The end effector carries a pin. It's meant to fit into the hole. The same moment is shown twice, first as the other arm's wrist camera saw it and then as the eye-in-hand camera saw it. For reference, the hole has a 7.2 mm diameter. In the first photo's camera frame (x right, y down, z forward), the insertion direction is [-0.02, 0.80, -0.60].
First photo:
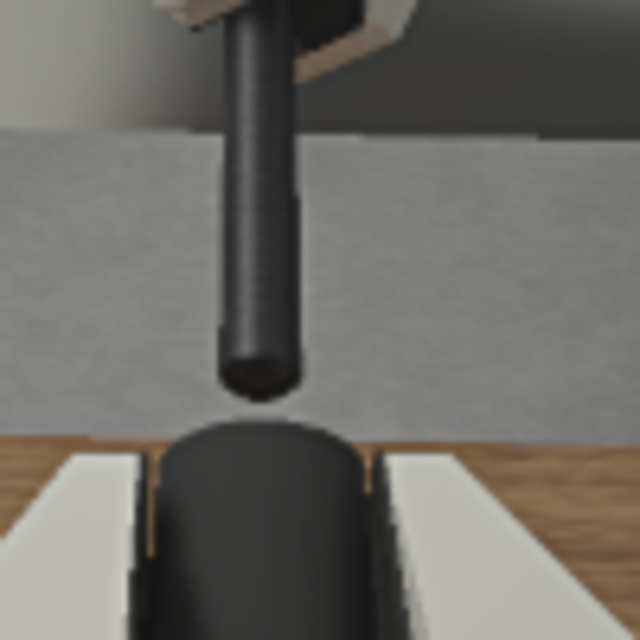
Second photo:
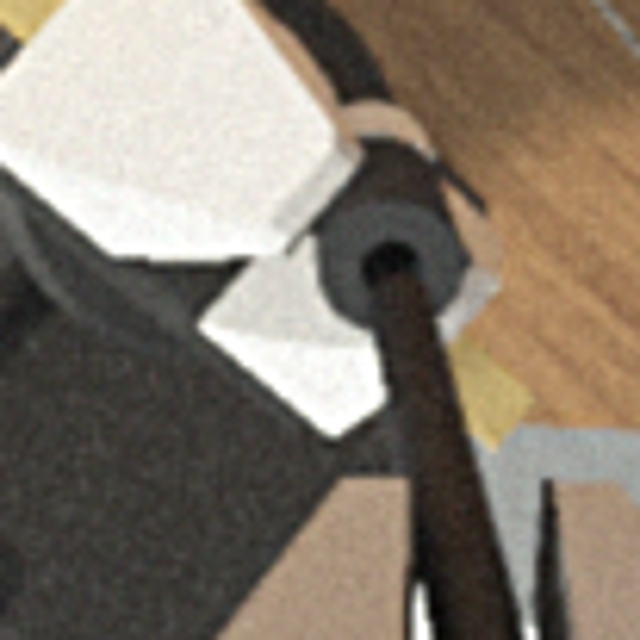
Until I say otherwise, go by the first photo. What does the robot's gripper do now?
It's lined up and straight, so push it straight in.
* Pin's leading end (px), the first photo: (260, 387)
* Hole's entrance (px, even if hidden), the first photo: (261, 469)
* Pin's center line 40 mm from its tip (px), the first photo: (260, 33)
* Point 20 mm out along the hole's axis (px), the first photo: (260, 261)
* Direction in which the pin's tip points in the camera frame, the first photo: [-0.03, 0.80, -0.61]
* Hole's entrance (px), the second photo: (392, 270)
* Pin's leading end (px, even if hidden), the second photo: (398, 300)
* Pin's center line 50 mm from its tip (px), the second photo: (469, 605)
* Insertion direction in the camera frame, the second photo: [-0.09, -0.41, 0.91]
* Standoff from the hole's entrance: 7.4 mm
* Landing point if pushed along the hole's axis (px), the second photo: (392, 270)
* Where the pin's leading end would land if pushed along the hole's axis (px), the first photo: (260, 469)
